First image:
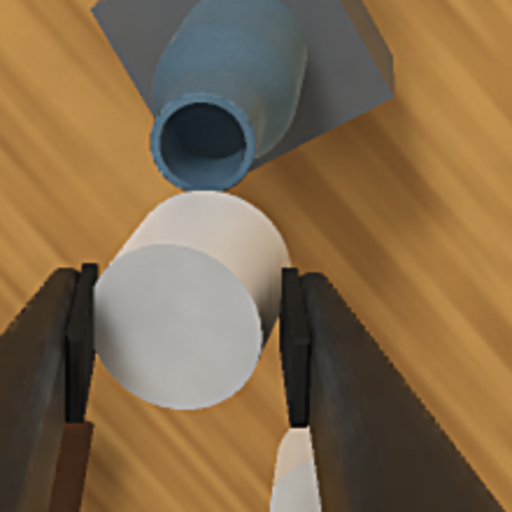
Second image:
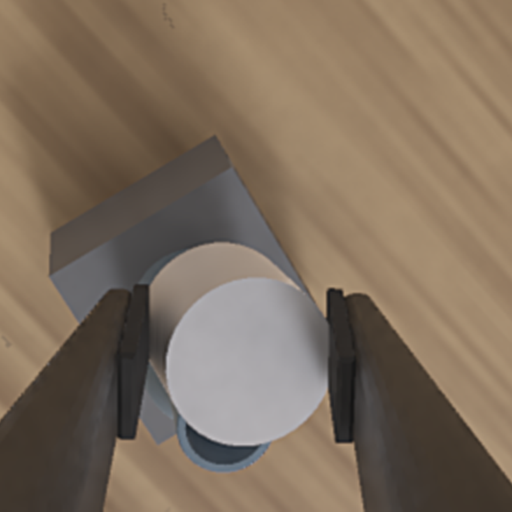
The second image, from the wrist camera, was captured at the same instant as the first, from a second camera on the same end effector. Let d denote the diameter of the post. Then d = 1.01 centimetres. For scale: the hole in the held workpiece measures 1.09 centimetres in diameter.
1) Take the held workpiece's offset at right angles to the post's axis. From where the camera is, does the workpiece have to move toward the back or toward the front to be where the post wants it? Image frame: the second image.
back
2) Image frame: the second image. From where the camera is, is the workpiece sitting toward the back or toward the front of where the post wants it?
front
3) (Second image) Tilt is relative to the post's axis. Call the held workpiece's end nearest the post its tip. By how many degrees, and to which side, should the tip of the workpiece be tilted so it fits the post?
8° to the right
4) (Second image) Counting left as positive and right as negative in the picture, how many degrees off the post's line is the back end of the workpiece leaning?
-8°
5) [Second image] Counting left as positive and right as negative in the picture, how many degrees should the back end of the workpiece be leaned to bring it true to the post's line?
8°
